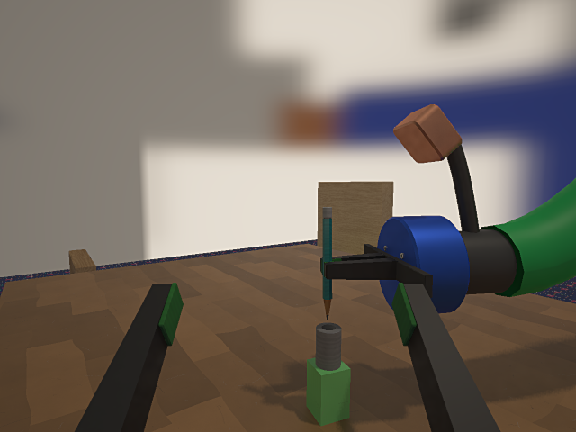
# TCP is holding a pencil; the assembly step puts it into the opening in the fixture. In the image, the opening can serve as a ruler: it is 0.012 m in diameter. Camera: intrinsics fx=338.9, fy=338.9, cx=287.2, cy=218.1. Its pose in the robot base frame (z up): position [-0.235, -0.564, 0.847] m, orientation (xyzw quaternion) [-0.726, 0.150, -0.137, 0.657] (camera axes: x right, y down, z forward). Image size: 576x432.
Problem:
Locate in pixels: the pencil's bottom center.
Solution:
(327, 320)

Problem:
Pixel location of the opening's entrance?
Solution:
(328, 327)

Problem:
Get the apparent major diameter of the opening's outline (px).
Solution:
14

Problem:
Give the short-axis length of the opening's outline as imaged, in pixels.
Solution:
6

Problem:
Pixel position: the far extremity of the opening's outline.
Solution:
(328, 324)

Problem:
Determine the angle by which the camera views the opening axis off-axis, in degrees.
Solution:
67

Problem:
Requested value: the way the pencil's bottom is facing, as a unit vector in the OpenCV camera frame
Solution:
[0.01, 1.00, 0.05]

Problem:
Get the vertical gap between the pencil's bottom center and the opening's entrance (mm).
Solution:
6.4

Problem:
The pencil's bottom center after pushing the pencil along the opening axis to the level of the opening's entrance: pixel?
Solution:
(327, 327)

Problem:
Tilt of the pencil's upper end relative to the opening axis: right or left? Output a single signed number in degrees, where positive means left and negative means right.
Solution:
+1

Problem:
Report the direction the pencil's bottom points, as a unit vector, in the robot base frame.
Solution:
[-0.01, -0.05, -1.00]

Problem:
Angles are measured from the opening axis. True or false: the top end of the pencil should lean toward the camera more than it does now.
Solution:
True

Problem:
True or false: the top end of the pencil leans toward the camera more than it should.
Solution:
False

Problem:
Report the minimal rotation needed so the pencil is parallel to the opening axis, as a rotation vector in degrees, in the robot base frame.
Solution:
[3, -1, 0]

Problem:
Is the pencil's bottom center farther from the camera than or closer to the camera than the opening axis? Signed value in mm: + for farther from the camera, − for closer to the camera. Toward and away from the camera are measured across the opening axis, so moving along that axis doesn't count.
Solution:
+0.2

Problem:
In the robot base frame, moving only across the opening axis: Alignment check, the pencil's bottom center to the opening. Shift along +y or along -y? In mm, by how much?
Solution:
0.8 mm -y

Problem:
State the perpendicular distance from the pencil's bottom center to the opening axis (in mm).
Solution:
1.1
